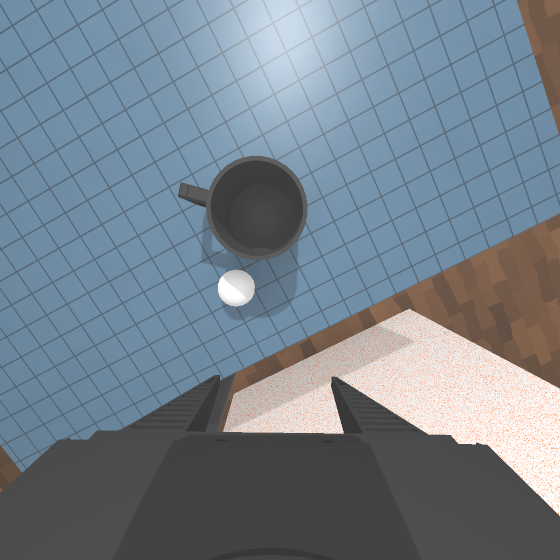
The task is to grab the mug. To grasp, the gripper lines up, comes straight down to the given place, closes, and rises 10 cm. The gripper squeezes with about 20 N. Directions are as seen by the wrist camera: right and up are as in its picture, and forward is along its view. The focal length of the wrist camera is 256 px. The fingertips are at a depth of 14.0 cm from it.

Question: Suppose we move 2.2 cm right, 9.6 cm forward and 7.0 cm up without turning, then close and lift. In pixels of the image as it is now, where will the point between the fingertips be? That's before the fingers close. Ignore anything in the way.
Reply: (301, 264)

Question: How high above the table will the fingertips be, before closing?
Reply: 5.8 cm

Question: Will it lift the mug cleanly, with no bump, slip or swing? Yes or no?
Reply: No

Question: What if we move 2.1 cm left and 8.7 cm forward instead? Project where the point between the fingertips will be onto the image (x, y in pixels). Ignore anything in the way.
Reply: (253, 342)

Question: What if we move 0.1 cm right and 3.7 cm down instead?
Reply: (277, 449)

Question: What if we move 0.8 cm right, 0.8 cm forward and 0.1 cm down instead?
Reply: (290, 376)

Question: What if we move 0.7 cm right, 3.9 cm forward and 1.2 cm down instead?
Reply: (286, 375)
